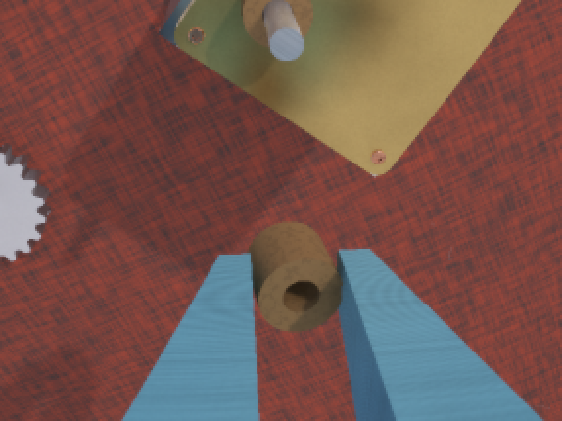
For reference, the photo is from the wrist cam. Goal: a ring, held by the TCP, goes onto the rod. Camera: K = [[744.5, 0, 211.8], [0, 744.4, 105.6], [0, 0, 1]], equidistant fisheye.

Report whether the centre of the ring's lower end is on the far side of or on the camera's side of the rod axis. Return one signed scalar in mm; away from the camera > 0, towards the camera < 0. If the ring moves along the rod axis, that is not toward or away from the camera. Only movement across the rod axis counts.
43.3
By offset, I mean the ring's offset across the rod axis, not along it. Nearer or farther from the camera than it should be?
farther
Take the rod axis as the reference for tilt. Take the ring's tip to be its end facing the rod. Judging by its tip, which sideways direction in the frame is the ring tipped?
Left
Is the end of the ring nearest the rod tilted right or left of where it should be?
left
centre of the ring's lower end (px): (285, 256)
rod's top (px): (286, 44)
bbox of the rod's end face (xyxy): [269, 27, 303, 61]
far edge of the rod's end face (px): (289, 60)
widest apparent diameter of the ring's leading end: 80 px
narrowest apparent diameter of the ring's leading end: 66 px
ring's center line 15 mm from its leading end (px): (300, 294)
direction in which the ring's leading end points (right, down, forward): [-0.12, -0.32, 0.94]
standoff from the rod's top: 9.2 mm
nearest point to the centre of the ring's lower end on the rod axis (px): (290, 56)
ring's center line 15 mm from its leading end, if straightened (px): (290, 295)
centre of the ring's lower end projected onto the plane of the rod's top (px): (282, 235)
